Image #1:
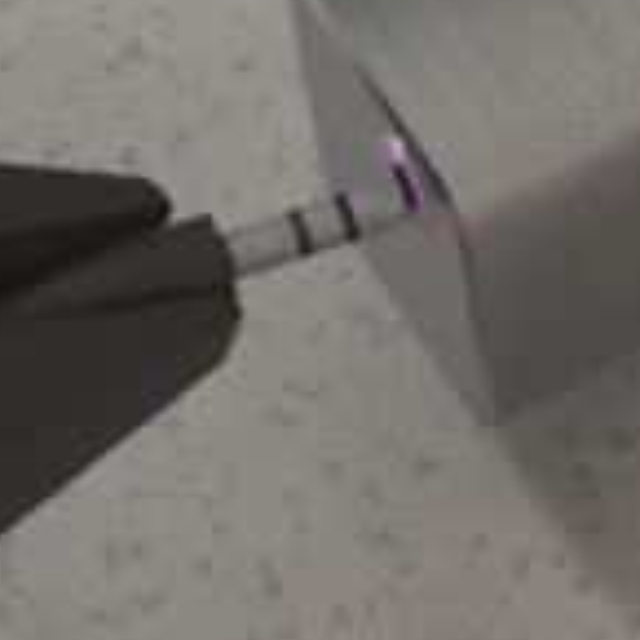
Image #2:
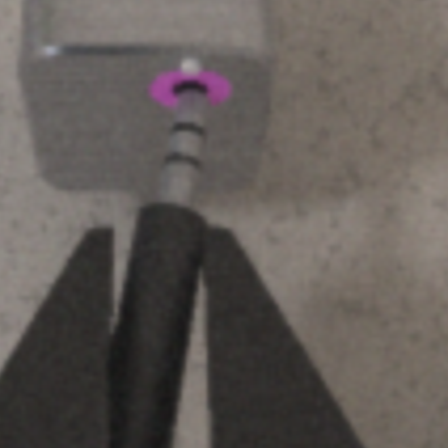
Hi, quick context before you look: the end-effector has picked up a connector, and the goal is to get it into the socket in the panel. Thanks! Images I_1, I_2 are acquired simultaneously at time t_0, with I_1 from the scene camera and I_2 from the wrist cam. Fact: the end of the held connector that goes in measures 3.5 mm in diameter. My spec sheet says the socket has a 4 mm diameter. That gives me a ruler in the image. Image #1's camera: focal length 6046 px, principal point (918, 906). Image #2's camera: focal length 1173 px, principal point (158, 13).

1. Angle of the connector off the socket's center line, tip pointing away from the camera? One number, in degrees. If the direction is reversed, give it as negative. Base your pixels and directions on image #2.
3

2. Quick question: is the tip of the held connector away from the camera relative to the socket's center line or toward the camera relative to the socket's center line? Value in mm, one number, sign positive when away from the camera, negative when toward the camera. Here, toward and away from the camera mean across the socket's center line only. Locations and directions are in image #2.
0.7

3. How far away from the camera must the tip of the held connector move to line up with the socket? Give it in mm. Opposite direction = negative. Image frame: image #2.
-0.7

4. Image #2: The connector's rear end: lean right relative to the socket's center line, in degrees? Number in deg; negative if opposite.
-10

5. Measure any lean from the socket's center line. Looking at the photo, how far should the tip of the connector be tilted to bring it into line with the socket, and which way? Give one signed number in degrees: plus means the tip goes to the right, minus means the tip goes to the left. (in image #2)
-10°
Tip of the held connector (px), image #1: (406, 198)
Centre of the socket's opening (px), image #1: (406, 186)
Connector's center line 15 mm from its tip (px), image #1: (209, 263)
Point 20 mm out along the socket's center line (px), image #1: (163, 316)
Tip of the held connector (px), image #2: (194, 96)
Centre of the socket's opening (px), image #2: (190, 89)
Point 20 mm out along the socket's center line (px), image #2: (193, 278)
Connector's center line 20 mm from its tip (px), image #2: (162, 278)
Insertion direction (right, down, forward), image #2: [0.00, -0.84, 0.54]
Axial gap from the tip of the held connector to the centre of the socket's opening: 0.4 mm
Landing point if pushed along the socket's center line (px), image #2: (194, 92)
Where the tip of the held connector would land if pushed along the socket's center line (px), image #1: (410, 196)
